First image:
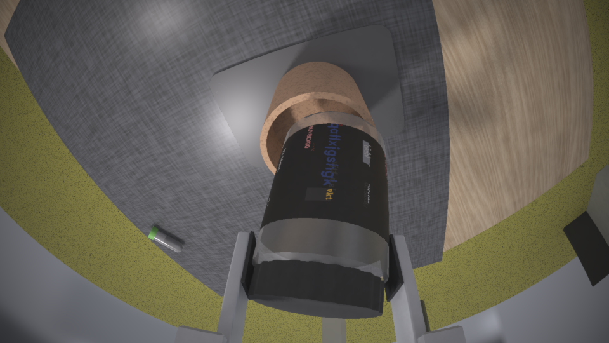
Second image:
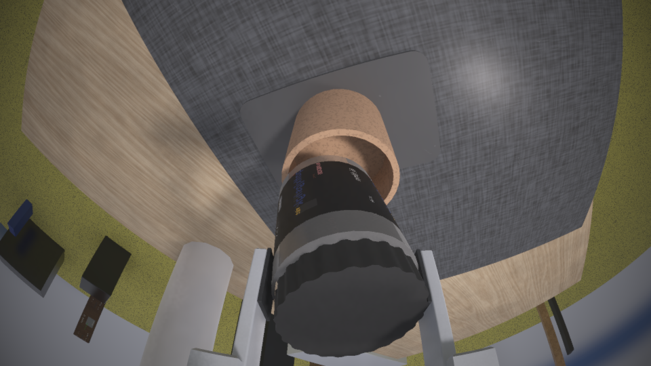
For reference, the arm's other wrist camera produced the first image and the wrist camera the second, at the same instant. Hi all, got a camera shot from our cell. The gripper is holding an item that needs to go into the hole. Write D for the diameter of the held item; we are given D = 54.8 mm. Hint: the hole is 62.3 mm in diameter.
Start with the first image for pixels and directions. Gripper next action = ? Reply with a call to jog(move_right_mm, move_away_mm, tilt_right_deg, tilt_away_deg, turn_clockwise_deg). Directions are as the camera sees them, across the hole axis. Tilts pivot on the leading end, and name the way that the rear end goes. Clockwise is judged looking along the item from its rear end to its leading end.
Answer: jog(-8.7, 4.4, 9, -12, 0)
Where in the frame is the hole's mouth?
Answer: (319, 148)
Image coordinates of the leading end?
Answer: (334, 148)
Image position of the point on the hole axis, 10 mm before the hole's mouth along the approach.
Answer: (319, 158)
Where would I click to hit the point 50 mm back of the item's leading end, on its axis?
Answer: (325, 233)
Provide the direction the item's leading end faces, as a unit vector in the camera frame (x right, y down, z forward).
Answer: [0.16, -0.78, 0.61]
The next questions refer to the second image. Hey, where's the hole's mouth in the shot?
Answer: (340, 182)
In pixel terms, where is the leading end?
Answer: (326, 198)
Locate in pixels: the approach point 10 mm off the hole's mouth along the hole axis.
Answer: (341, 193)
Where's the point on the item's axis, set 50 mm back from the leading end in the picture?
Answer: (339, 256)
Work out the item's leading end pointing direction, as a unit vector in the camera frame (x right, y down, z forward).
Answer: [-0.10, -0.43, 0.90]
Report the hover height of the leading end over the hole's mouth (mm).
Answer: 8.4 mm
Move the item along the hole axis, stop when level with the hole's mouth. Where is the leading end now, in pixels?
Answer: (327, 189)
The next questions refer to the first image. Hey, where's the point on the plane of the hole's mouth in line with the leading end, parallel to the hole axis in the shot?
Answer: (333, 140)
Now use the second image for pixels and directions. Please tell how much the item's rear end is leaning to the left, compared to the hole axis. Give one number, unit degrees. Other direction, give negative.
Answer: -8
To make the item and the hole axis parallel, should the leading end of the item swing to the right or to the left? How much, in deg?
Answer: Right, 8 deg
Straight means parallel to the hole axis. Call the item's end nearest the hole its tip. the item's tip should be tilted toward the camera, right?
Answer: yes
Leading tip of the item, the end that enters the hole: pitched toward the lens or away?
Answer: Away
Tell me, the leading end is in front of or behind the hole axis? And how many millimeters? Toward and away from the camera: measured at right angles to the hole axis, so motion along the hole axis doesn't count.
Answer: Behind, 5.4 mm
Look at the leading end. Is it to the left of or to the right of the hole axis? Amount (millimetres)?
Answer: Left, 8.1 mm
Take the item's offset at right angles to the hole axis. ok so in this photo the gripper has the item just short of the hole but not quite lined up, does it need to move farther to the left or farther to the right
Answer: farther to the right
